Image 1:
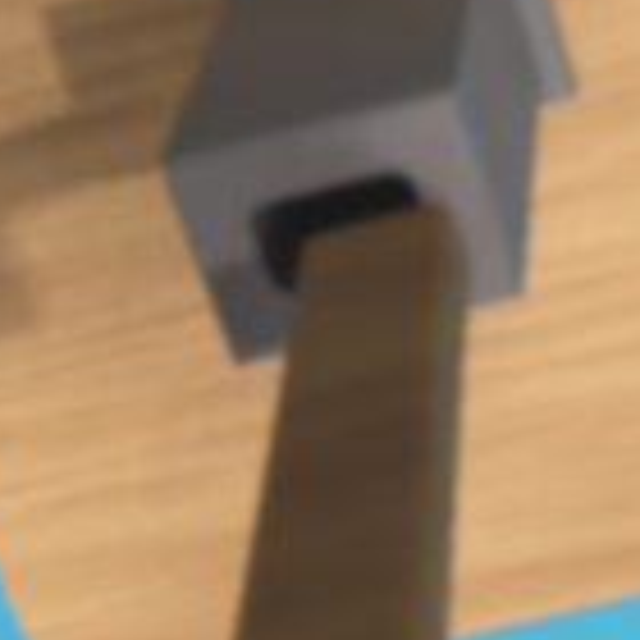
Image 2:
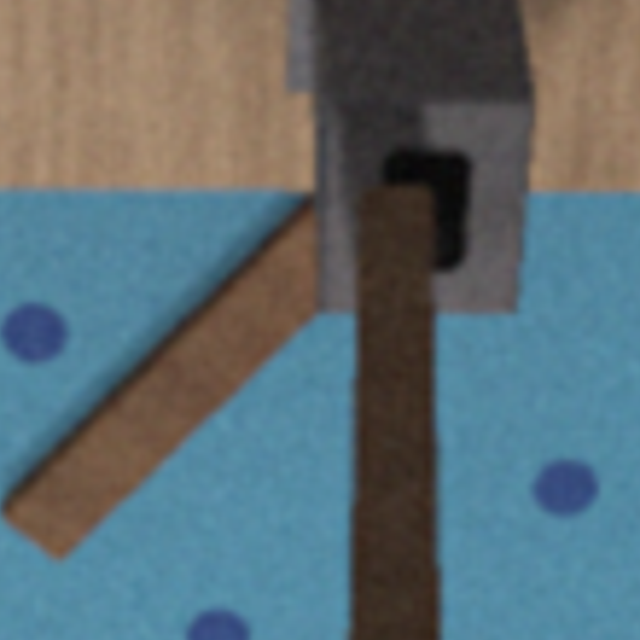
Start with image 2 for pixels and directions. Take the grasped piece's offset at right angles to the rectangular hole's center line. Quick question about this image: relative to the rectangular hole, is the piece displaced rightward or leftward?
It's displaced leftward.
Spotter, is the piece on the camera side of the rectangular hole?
No
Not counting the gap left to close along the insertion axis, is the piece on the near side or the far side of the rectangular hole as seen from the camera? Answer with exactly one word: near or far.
far
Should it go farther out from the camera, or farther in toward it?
Farther in toward the camera, 1.9 mm.
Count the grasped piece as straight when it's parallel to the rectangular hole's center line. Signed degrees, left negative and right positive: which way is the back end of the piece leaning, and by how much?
-3°
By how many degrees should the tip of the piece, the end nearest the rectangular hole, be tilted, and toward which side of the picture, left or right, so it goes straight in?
3° to the left
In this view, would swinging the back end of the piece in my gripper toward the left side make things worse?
Yes
